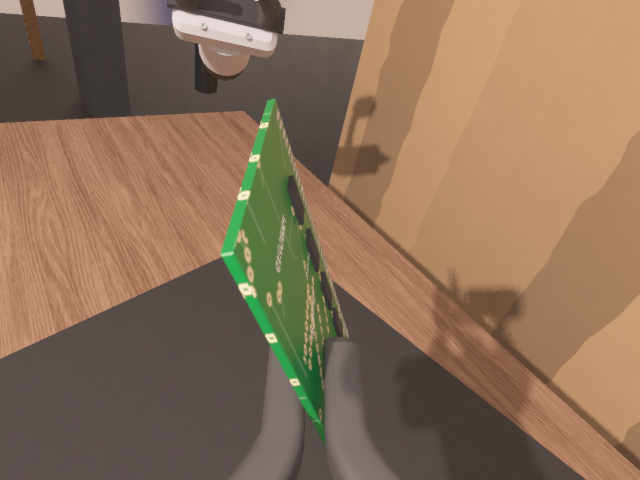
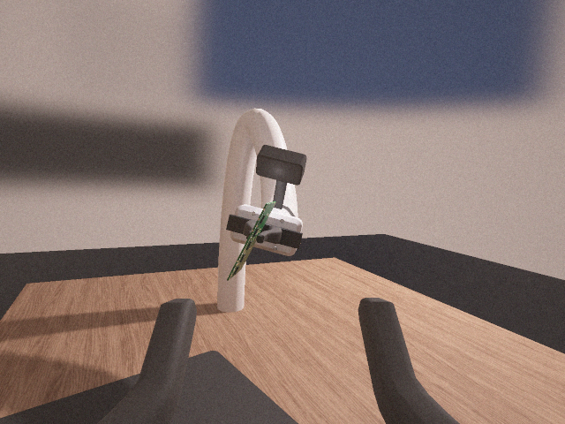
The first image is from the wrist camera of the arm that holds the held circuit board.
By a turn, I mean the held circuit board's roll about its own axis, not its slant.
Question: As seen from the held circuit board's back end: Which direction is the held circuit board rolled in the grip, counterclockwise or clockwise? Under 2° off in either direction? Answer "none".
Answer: Counterclockwise
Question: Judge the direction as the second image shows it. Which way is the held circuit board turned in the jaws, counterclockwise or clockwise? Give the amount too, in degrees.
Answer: Clockwise, 14°
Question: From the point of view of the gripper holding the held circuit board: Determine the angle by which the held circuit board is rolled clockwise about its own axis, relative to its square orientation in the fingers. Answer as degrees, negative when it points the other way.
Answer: -14
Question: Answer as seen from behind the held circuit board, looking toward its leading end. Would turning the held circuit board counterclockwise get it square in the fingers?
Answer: No
